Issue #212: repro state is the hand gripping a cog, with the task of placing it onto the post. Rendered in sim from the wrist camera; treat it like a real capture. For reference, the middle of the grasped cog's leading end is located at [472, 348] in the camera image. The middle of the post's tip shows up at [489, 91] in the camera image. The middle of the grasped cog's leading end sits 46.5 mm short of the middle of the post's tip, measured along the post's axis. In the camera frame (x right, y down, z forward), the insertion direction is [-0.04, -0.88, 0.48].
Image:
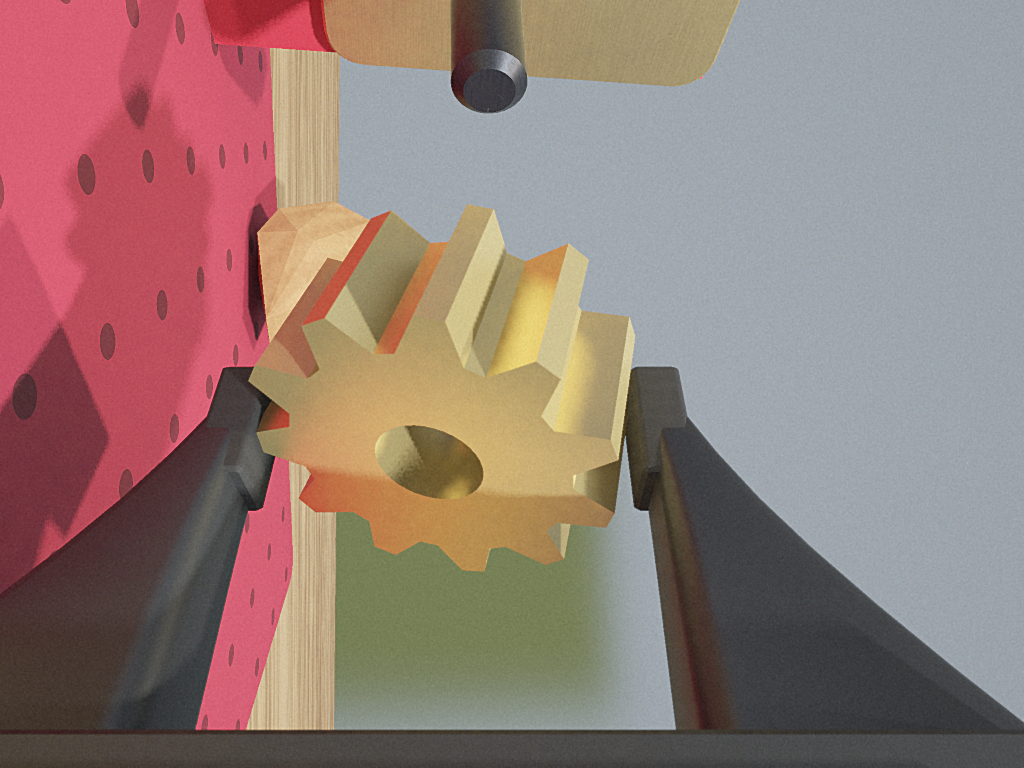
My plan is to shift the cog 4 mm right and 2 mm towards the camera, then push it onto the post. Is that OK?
No. Tilt the cog's tail end 15° right and 17° away from the camera, pivoting on its leading end. Then make that move, and push it straight on.
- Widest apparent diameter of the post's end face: 52 px
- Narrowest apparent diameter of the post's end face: 43 px
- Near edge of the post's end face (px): [489, 69]
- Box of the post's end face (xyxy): [463, 69, 515, 112]
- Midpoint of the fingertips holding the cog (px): [452, 388]
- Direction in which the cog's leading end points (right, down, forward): [0.21, -0.69, 0.70]
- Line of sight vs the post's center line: 40°
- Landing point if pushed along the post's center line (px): [466, 103]
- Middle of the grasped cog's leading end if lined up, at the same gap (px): [500, 338]
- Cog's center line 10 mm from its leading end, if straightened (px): [473, 416]
